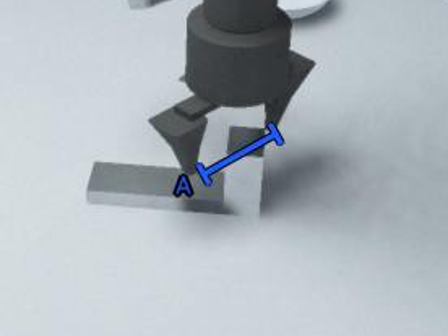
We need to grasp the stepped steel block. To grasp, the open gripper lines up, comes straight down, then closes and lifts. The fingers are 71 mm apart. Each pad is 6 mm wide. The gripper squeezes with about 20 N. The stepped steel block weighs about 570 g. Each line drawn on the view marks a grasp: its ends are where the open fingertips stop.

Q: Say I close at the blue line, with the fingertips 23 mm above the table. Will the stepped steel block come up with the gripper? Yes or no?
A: No
